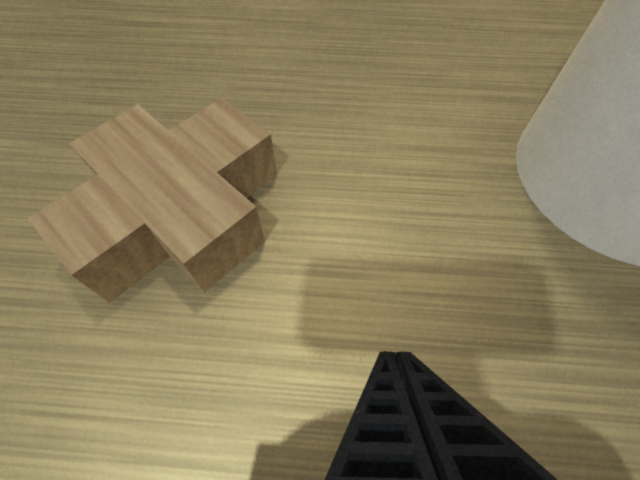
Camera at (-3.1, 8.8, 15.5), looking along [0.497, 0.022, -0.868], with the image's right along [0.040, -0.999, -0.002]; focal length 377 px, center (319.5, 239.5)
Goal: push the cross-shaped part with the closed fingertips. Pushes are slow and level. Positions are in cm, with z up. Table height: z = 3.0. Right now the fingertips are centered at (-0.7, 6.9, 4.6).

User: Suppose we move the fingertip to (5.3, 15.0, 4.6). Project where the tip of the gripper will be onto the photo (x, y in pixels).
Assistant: (160, 182)

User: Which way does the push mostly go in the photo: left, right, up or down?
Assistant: left

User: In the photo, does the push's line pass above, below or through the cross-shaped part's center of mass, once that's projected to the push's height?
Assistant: Through it

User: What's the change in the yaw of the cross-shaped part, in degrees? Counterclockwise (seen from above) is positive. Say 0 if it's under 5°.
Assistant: 0

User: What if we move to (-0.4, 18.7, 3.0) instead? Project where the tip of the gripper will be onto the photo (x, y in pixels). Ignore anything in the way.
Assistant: (23, 346)
